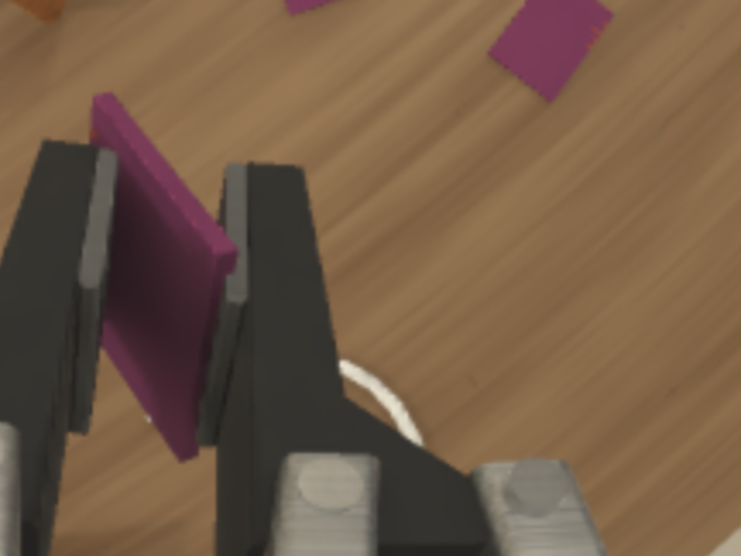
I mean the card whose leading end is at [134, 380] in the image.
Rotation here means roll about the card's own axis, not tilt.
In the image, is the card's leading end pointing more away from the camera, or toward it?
away
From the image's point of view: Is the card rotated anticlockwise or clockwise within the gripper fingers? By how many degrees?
32° anticlockwise
